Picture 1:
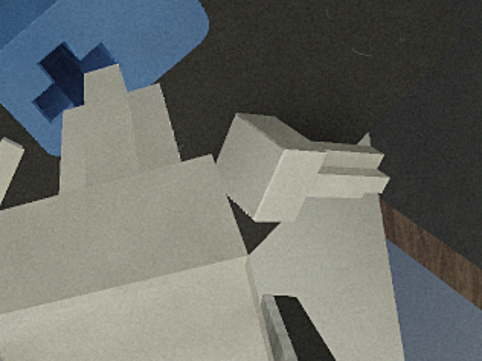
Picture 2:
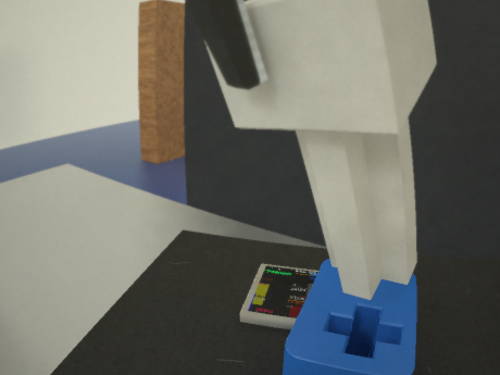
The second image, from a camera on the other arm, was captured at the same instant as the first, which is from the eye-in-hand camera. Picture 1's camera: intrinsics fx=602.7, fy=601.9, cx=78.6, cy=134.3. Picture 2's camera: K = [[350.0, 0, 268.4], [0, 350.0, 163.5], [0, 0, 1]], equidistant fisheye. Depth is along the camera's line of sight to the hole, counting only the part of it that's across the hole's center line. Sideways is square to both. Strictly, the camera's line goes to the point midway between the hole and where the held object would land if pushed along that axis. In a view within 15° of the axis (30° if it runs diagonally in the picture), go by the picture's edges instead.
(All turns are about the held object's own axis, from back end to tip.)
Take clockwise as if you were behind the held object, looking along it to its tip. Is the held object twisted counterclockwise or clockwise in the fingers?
counterclockwise
